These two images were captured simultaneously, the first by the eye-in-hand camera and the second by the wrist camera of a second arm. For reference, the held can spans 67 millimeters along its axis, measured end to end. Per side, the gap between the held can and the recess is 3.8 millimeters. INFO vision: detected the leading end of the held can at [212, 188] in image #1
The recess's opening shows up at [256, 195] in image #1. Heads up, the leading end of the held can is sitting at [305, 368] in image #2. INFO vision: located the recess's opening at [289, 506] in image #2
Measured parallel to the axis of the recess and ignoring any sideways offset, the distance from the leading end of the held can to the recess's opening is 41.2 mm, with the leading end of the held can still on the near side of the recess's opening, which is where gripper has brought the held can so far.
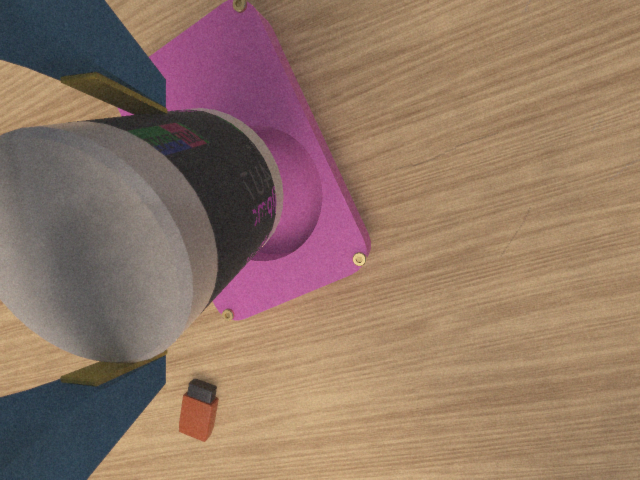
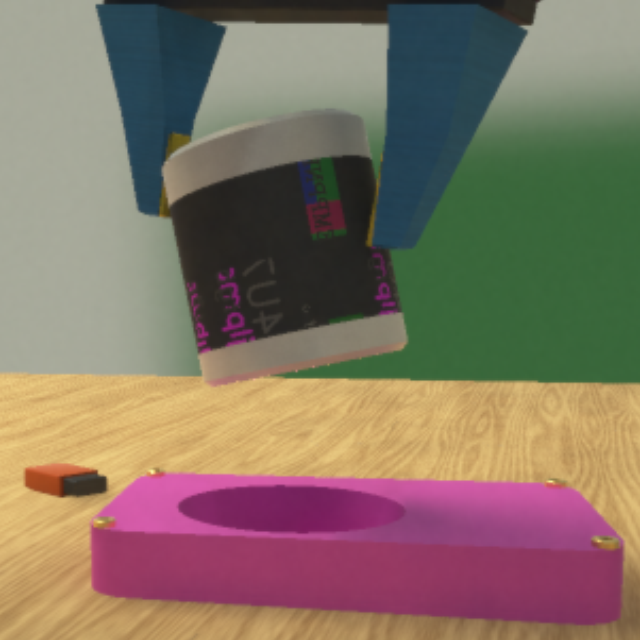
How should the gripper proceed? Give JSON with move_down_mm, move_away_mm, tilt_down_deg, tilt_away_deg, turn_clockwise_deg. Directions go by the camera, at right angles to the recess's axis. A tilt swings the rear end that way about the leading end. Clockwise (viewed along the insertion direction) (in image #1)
{"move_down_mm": 4.8, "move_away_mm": 0.1, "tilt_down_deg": -12, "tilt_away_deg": 0, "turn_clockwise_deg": 0}

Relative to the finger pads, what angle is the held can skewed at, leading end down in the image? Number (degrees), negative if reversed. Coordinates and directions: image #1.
-21.8
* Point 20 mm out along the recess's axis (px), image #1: [238, 197]
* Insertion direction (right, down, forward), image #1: [0.24, -0.16, 0.96]
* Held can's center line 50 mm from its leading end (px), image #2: [271, 199]
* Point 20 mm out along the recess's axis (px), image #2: [289, 440]
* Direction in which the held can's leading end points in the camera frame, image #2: [0.19, 0.98, 0.00]
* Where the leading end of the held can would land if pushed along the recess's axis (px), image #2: [304, 508]
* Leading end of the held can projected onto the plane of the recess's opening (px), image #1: [255, 185]
